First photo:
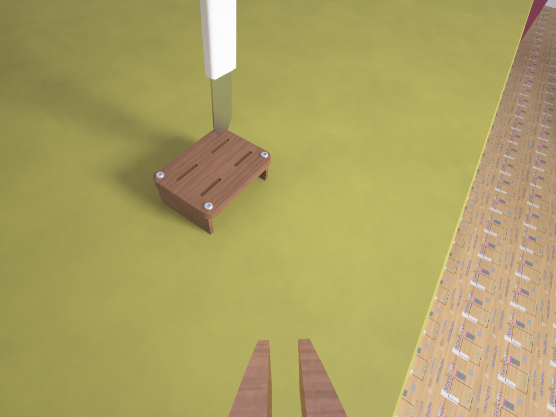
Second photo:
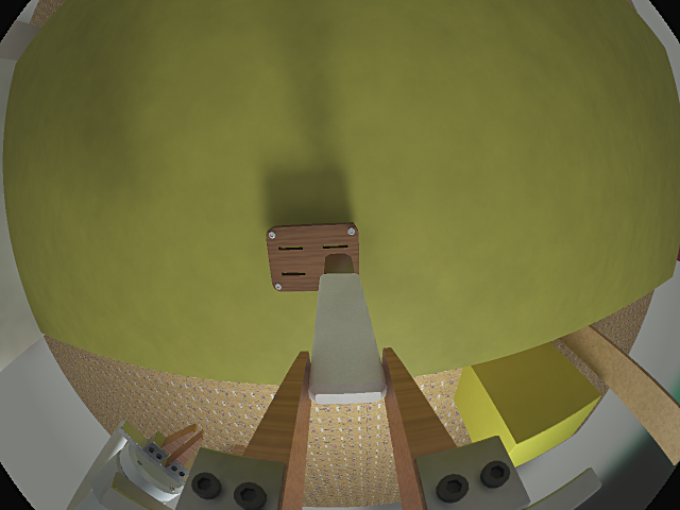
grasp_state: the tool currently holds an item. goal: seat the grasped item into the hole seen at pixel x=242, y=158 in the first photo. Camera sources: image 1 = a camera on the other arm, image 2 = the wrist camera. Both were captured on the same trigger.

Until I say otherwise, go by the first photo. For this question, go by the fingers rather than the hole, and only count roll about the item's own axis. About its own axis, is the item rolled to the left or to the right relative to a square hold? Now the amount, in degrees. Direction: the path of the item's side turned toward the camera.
left, 2°

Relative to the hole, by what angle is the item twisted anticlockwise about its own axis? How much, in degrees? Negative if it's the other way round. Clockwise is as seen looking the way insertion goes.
-2

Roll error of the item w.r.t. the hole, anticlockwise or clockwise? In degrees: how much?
clockwise, 2°

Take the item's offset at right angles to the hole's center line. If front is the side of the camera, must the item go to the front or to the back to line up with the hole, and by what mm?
To the front, 14.0 mm.

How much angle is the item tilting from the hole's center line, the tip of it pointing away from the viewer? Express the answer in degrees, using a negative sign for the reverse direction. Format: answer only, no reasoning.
0

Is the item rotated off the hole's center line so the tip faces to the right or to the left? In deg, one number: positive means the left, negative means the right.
2

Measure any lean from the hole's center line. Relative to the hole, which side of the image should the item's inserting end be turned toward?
Right
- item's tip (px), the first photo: [223, 131]
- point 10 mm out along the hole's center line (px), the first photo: [242, 148]
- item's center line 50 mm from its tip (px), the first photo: [220, 64]
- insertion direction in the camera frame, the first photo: [-0.07, 0.62, 0.78]
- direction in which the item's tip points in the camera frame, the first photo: [-0.10, 0.62, 0.78]
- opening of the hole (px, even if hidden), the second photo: [336, 272]
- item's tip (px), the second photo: [337, 253]
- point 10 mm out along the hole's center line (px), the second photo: [336, 277]
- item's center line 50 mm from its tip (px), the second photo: [340, 284]
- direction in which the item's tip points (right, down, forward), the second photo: [-0.03, -0.31, 0.95]
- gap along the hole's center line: 12.9 mm
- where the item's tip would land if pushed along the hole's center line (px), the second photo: [338, 248]
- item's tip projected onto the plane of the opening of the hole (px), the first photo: [224, 145]

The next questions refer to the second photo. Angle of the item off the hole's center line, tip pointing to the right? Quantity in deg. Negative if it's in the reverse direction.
-1

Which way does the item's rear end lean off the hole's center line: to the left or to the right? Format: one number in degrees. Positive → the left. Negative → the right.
-1

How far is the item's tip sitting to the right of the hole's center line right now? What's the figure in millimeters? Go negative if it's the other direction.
0.8

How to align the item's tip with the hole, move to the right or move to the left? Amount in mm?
left, 0.8 mm
